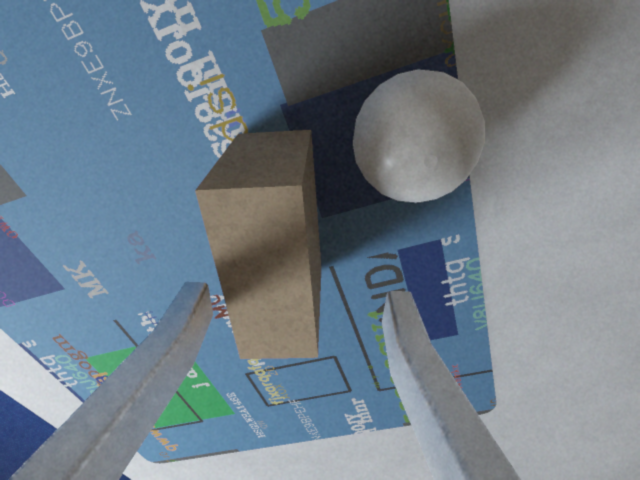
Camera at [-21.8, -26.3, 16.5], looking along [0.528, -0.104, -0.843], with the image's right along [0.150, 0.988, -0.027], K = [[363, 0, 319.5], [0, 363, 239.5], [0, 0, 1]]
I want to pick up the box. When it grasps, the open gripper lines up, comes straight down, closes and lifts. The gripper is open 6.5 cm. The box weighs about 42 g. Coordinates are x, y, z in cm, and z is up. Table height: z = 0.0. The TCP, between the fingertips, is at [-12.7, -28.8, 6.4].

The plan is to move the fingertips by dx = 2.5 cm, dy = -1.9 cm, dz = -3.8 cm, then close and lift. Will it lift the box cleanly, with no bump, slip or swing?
Yes
